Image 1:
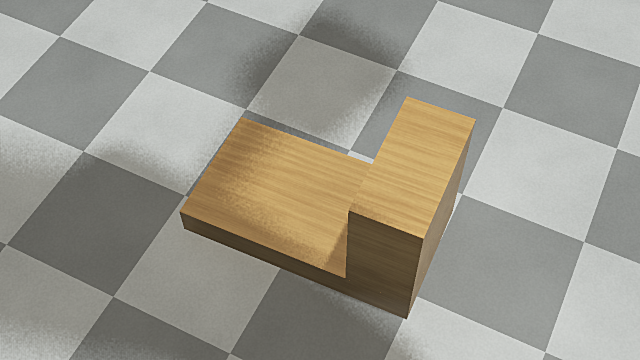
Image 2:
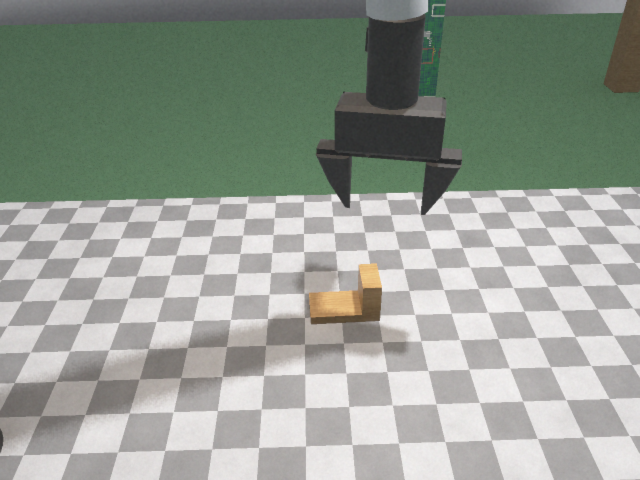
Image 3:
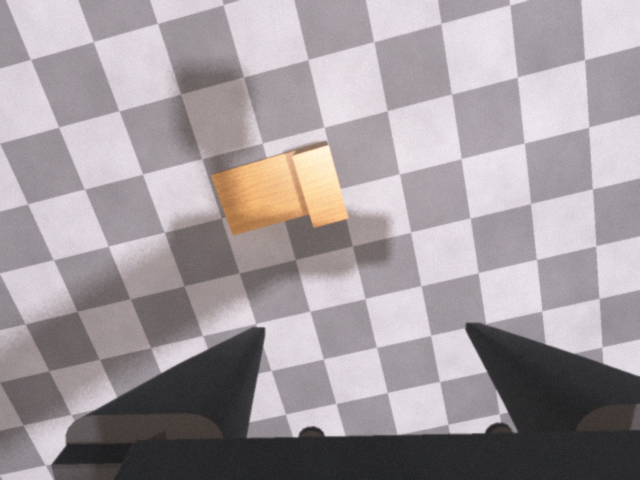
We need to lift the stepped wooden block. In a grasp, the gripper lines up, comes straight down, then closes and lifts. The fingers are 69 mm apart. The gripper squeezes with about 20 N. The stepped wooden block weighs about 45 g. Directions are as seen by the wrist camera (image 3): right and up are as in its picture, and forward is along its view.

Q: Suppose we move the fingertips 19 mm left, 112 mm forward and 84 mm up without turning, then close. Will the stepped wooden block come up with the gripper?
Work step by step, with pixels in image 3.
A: Open fingertips: [259, 154] and [371, 152]
Their height above the table: 28 mm
Way in: clear.
The fingers overlap it by 23 mm from their tips.
Width at the pads: 22 mm
Once gripped, the pads press on it about 5° from head-on.
Weight: about 45 g
Center of mass: [298, 185], 24 mm horizontally from the middle of where it's gripped
The pads can hold that.
Answer: Yes.

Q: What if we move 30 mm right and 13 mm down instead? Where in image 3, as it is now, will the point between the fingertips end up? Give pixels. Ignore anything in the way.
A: [453, 367]

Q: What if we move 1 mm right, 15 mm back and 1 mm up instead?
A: [373, 337]

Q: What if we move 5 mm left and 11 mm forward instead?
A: [348, 322]

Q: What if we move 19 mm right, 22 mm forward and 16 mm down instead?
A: [407, 358]

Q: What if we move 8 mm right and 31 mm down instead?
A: [388, 418]

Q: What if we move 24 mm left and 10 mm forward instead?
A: [297, 323]

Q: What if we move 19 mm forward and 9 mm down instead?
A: [360, 341]

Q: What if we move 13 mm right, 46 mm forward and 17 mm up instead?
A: [383, 269]
